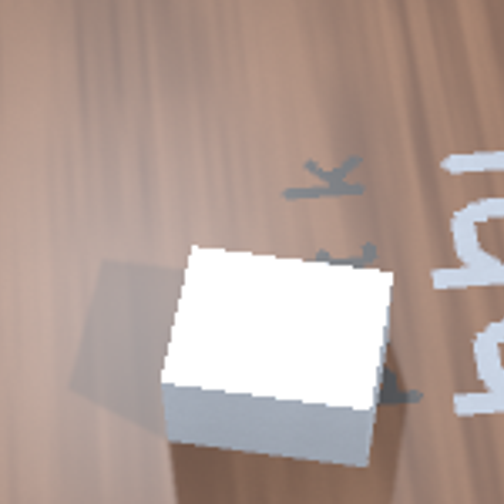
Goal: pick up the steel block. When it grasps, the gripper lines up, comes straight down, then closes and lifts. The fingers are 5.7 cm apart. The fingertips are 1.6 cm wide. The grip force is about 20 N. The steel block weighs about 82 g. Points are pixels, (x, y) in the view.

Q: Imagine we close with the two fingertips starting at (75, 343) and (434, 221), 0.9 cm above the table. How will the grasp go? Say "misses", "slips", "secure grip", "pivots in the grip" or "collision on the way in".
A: slips
